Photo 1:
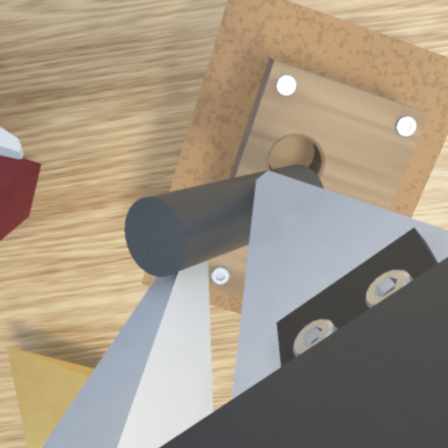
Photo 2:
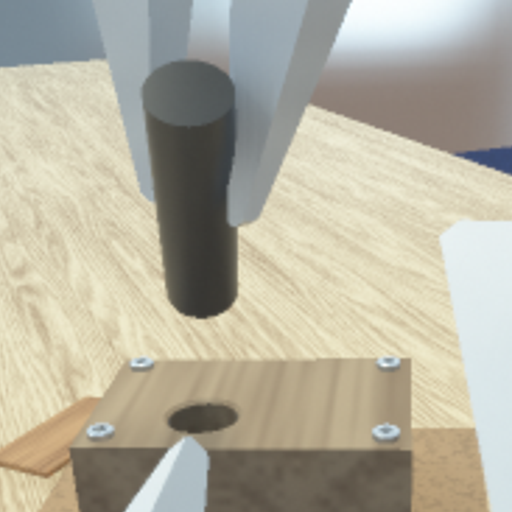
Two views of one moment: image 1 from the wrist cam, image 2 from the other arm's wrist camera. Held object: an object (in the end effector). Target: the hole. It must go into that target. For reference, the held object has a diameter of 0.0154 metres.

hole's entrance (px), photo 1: (295, 162)
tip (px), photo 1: (297, 194)
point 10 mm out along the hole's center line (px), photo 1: (298, 169)
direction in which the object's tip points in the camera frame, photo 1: [0.58, -0.21, 0.78]
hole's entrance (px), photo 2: (202, 415)
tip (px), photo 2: (202, 288)
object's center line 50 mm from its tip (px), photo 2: (189, 112)
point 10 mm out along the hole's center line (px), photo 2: (199, 374)
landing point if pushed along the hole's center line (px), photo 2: (214, 417)
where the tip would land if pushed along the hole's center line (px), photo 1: (288, 170)

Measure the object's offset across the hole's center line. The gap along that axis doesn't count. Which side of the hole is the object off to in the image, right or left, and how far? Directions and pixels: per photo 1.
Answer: Left, 2.2 mm

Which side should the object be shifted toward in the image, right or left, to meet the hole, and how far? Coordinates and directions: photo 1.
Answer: Right, 2.2 mm

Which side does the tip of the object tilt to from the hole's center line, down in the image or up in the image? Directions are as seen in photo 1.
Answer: down

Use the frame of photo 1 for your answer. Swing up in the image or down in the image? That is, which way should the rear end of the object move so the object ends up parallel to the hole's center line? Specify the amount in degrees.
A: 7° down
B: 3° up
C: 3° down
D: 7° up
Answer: C

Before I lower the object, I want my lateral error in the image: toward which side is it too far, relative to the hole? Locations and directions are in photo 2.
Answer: The right.

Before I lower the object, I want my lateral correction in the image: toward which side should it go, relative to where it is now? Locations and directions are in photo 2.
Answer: The left.
